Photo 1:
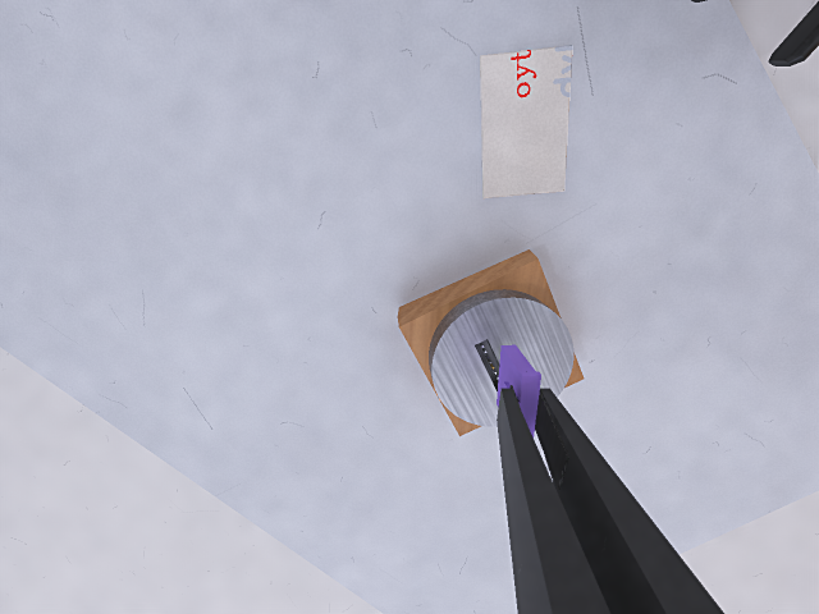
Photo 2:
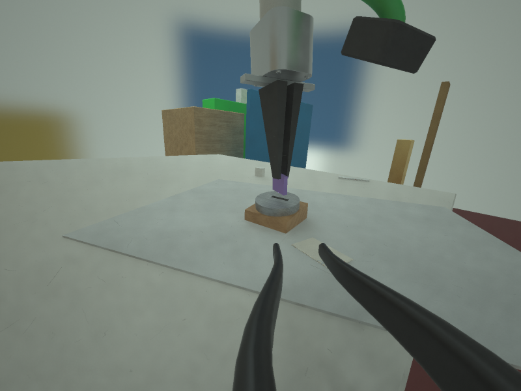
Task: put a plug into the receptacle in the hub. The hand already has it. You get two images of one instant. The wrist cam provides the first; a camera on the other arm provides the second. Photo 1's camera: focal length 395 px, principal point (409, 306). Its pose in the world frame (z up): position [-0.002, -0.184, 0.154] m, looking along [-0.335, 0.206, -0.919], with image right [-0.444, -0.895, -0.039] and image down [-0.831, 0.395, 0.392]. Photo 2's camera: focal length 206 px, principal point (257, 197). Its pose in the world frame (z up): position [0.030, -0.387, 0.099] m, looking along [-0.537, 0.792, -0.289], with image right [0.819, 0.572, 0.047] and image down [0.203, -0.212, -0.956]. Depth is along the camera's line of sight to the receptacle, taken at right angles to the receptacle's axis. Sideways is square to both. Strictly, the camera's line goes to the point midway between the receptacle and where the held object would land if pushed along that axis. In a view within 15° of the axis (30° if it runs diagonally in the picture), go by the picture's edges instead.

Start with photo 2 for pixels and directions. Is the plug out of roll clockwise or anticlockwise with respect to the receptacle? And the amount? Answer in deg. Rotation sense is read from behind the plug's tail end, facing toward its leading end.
Clockwise, 26°
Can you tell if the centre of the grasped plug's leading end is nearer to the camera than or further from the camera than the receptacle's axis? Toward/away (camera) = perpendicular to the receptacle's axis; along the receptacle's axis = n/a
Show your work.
Photo 2: leading end at (279, 192), receptacle at (279, 198)
Photo 1: leading end at (505, 374), receptacle at (493, 367)
Let g be the gap along the axis, d the offset away from photo 2's camera, and s the offset to the right in photo 2
s ≈ -0.4 mm
In photo 2 it looks 7.3 mm out along the axis: 0.92 g + 0.39 d = 7.3
In photo 1 it looks 2.4 mm across the axis (right is positive): -0.91 d - 0.42 s = 2.4
Solving: g = 9.0 mm, d = -2.5 mm
Answer: Nearer
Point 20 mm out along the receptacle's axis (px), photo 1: (510, 397)
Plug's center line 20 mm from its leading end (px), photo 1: (525, 408)
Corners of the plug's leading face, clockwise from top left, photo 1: (500, 345), (515, 344), (509, 403), (496, 403)
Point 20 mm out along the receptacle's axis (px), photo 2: (280, 182)
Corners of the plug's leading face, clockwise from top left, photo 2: (272, 189), (275, 188), (287, 194), (283, 195)
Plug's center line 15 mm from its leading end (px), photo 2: (279, 180)
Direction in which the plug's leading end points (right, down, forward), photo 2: [0.03, 0.92, 0.39]
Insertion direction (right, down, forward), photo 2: [0.03, 0.92, 0.39]
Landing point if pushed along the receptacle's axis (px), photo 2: (279, 199)
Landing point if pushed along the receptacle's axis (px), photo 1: (498, 362)
